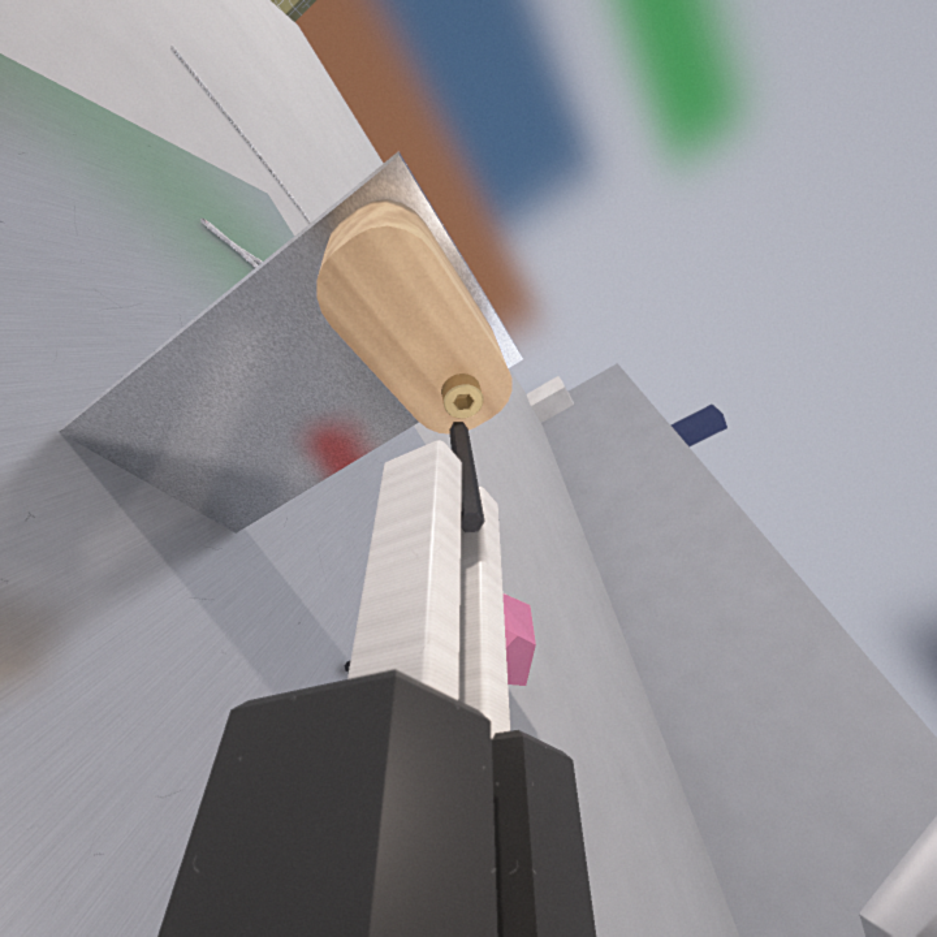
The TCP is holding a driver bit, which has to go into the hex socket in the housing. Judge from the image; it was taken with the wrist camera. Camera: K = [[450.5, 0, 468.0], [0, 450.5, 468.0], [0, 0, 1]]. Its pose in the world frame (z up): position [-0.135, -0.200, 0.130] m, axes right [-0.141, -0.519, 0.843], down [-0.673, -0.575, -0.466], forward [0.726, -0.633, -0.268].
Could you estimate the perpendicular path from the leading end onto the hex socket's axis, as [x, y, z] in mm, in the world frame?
[0.0, 0.4, 2.9]

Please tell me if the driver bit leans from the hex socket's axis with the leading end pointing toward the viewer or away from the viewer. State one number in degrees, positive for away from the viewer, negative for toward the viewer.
14

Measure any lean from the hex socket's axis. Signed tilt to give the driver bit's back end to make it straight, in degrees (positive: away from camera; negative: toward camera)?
+14°

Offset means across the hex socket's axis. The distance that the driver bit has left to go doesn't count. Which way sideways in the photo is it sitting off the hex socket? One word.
left

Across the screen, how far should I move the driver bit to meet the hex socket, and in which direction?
2.6 mm to the right

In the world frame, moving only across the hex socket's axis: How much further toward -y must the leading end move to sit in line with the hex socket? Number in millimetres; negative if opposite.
-0.4

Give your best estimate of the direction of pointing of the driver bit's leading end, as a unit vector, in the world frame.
[0.97, -0.24, -0.07]

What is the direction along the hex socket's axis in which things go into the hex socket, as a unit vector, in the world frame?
[1.00, 0.00, 0.00]

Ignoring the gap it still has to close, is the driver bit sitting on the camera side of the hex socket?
No
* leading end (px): (458, 428)
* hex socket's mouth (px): (463, 402)
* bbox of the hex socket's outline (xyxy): [454, 394, 473, 410]

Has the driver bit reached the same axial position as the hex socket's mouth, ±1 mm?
no
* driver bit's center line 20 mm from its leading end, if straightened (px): (470, 488)
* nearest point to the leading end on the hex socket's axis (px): (468, 421)
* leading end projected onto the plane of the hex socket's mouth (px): (454, 409)
